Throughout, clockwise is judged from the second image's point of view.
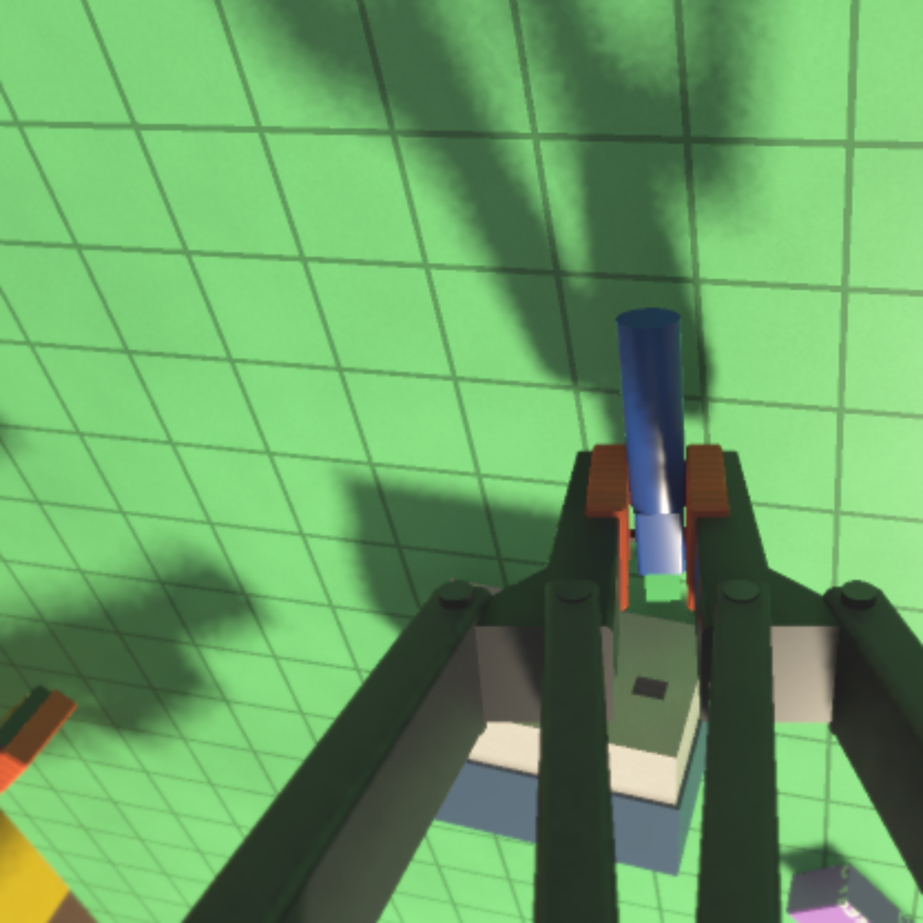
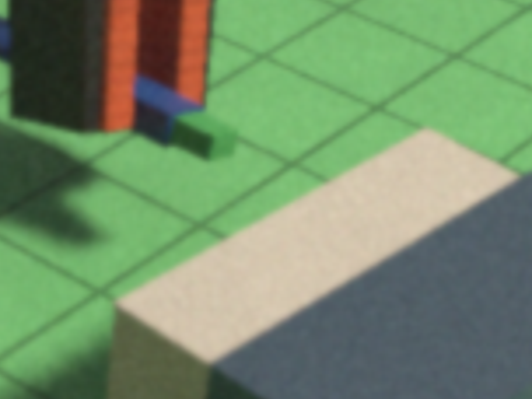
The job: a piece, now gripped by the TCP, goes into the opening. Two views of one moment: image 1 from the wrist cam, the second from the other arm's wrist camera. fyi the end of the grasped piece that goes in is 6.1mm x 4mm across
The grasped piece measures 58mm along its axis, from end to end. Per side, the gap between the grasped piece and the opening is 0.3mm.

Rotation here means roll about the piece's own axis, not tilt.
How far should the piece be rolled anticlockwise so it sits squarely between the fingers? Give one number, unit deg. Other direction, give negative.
0
